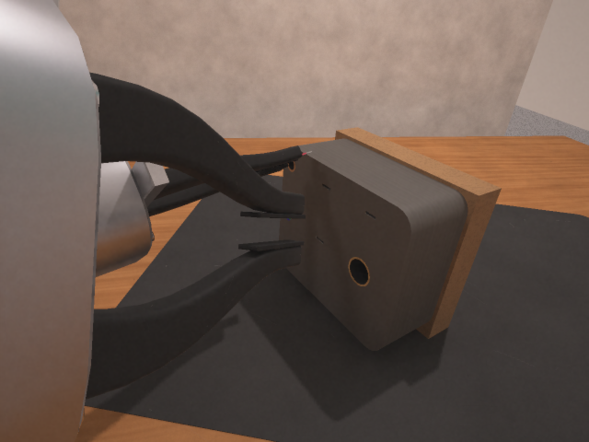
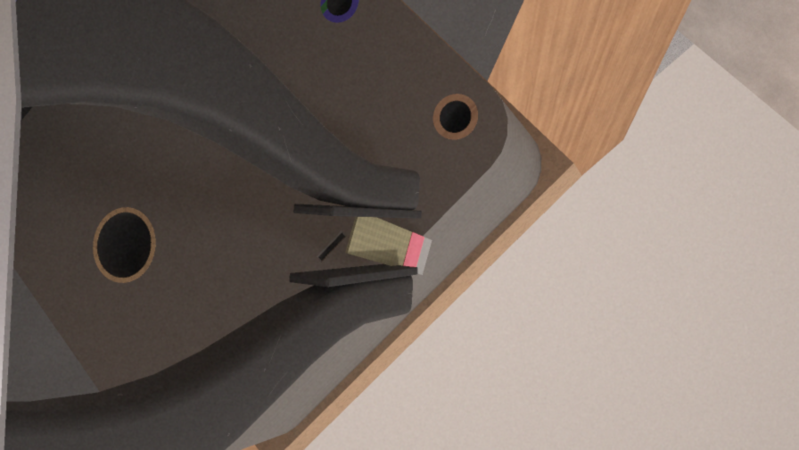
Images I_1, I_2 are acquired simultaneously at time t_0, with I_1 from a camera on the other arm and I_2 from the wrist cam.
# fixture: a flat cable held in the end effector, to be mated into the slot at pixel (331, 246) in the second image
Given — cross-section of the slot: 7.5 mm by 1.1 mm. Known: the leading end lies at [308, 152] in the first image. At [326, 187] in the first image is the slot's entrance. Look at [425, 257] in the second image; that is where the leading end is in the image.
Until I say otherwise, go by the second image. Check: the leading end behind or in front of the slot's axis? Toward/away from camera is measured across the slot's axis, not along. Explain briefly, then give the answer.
The second image: leading end at [425, 257], slot at [331, 246]
The first image: leading end at [308, 152], slot at [326, 187]
Let g be the gap along the axis, d the offset away from the second image's camera, and s the offset downward in the second image
s ≈ -0.8 mm
In the second image it looks -18.7 mm out along the axis: 0.41 g + 0.91 d + 0.01 s = -18.7
In the first image it looks 5.5 mm out along the axis: 0.8 g - 0.06 d - 0.6 s = 5.5
Solving: g = 4.6 mm, d = -22.6 mm
So: In front
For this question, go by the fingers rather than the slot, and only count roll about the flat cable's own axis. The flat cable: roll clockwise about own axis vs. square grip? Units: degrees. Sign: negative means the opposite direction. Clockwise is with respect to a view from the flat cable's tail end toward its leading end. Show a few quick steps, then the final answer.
Across its leading end, its midline runs from [420, 274] to [430, 239]
Square in the fingers, that would run from [423, 275] to [427, 239]
So it's rolled about 9° clockwise
So: 9
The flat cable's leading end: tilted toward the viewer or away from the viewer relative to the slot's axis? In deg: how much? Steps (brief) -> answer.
Leading end at [425, 257]
30 mm back along its center line: [357, 233]
If it were straight, that would be at [370, 248]
The difference has a component of 15.4 px away from the viewer
At about 5.79 px/mm, that's 15.4 / 5.79 = 2.7 mm
Its tail end leans asin(2.7 / 30) = 5° that way, so its leading end points toward the viewer
So: Toward, 5°
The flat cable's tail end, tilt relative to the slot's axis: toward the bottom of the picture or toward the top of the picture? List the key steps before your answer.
Leading end at [425, 257]
30 mm back along its center line: [357, 233]
If it were straight, that would be at [370, 248]
The difference has a component of 12.8 px toward the top of the picture
At about 6.25 px/mm, that's 12.8 / 6.25 = 2.0 mm
Its tail end leans asin(2.0 / 30) = 4° that way, so its leading end points toward the bottom of the picture
So: Up
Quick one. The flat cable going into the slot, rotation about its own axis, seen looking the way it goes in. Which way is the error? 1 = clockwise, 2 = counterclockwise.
2
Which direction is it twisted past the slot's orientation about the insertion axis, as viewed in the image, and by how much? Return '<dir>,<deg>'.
counterclockwise,31
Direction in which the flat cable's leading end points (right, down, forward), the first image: [0.83, -0.32, 0.46]
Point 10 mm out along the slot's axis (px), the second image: [310, 243]
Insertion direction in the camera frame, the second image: [0.33, 0.09, 0.94]
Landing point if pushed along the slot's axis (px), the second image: [432, 258]
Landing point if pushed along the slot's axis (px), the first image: [315, 151]
